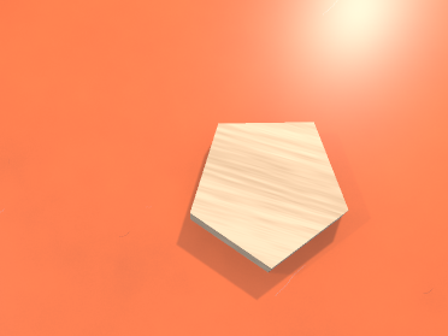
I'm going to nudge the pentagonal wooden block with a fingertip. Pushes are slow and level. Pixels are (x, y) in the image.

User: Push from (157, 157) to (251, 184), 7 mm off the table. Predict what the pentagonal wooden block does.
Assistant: It slides along with almost no turn.
